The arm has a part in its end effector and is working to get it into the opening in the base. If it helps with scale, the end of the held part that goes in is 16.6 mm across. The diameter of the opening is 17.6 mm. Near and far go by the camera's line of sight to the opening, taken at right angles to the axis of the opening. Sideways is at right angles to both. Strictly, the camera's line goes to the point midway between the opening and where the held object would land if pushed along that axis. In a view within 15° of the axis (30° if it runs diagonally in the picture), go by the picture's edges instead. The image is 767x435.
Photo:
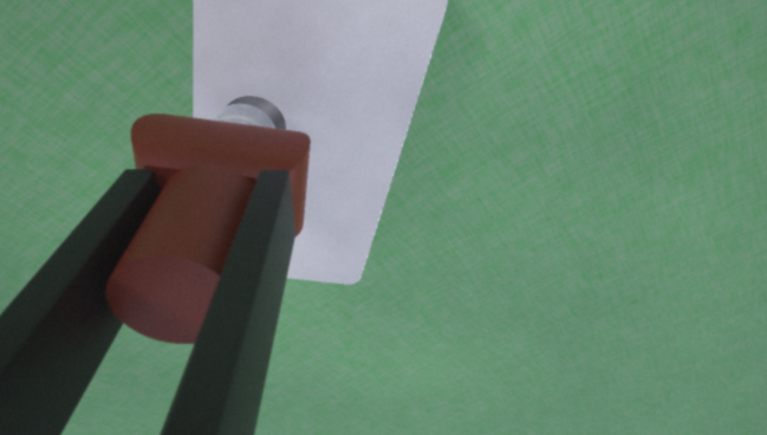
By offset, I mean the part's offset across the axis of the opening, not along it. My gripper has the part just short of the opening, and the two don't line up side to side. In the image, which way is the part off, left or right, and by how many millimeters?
Left, 2 mm

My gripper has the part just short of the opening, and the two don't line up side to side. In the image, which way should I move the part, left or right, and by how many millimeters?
Right, 2 mm

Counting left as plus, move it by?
-2 mm

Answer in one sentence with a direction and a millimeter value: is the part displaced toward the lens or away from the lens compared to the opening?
It is displaced 1 mm toward the lens.

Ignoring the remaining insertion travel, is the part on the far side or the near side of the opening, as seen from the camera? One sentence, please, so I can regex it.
It is on the near side.

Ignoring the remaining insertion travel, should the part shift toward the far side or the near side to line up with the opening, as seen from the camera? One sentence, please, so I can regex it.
It should shift toward the far side.

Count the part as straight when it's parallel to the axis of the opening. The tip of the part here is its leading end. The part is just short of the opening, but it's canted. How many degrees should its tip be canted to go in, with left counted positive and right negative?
+3°

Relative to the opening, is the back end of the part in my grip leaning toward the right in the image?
No

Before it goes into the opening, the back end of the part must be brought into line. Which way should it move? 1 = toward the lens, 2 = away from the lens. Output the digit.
2
